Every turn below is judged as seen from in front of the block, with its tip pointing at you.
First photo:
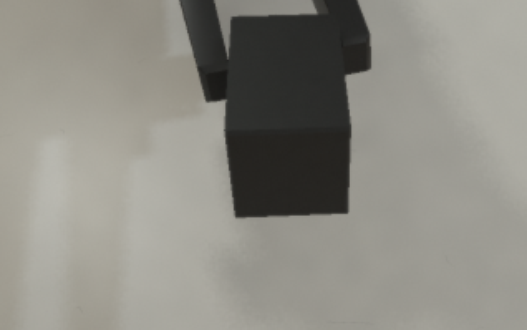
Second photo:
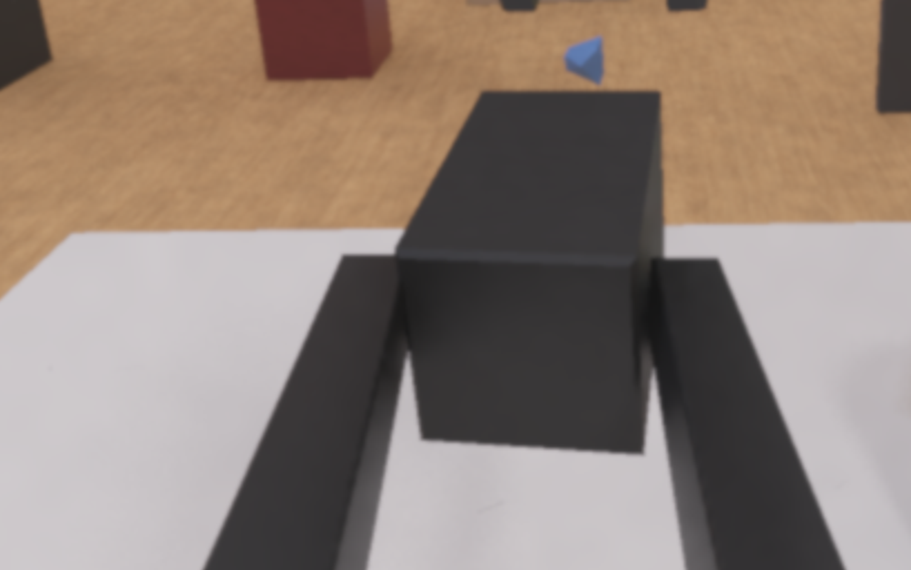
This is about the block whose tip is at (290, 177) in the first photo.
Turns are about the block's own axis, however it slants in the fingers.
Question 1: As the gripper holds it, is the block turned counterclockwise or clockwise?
clockwise
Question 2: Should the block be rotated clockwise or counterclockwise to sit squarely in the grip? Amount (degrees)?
counterclockwise, 5°
